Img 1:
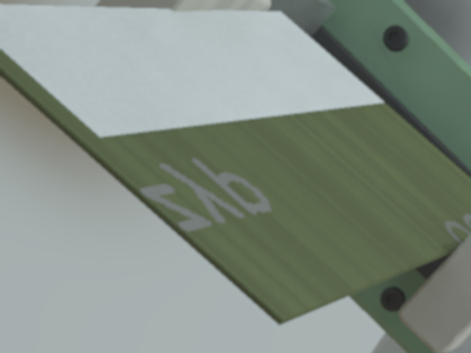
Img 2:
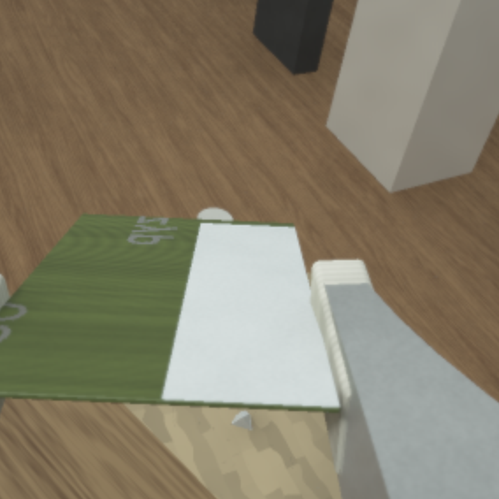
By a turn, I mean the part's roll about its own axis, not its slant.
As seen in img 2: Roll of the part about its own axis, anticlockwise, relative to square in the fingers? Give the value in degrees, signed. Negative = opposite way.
-4.2
